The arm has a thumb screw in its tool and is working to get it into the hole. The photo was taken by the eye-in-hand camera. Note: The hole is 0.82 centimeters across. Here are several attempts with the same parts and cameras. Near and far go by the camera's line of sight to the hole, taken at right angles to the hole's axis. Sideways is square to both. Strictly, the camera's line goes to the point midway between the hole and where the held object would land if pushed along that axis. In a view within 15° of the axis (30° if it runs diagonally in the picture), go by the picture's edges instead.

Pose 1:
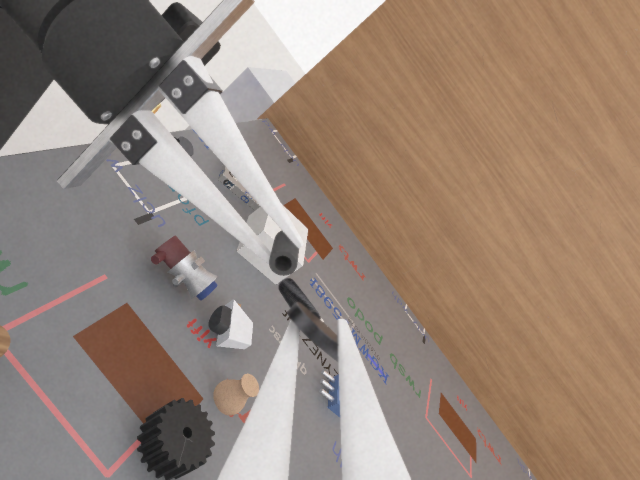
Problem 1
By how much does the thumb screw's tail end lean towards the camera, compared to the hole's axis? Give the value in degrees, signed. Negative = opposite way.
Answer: 8
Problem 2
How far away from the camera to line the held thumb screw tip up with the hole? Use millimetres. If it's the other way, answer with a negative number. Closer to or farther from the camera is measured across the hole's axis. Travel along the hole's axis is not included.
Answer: -0.4

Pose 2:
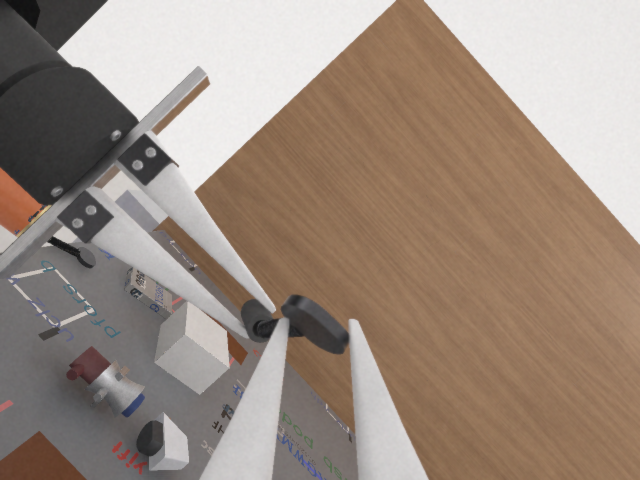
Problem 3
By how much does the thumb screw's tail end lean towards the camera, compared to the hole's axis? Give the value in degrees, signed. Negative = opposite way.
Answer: 12
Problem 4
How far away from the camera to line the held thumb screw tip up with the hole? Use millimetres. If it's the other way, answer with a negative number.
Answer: 3.1

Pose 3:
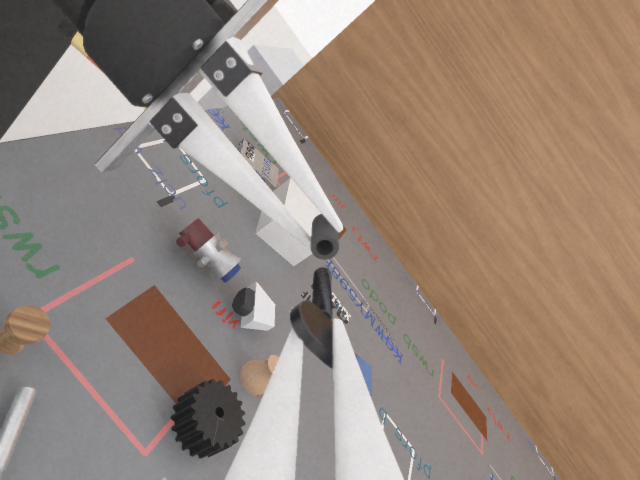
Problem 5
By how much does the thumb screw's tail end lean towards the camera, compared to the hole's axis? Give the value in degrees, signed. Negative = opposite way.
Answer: 0
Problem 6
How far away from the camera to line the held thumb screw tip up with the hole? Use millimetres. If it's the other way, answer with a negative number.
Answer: -2.4

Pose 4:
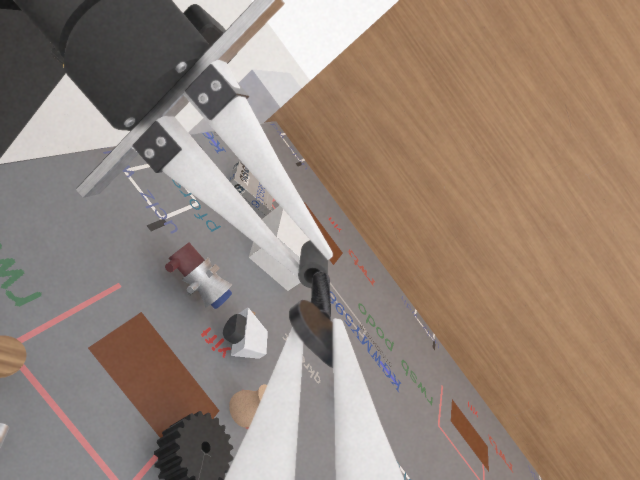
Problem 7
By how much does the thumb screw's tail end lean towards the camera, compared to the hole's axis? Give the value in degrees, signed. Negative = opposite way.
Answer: 1
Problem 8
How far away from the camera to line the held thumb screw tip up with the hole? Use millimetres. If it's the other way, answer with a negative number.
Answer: 2.3

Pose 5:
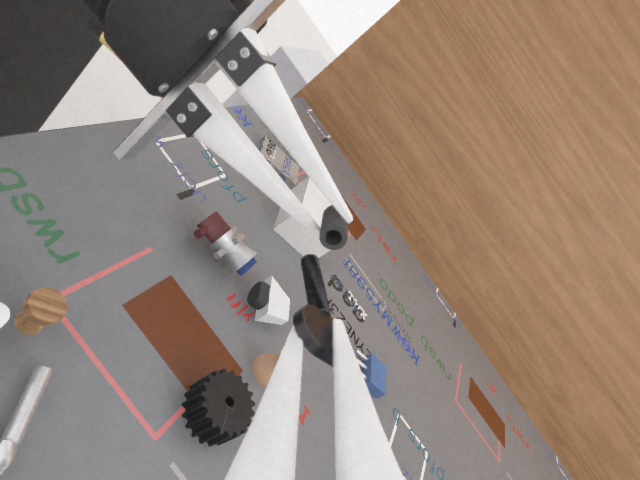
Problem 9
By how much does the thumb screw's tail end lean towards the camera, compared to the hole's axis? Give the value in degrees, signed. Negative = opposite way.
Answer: -11
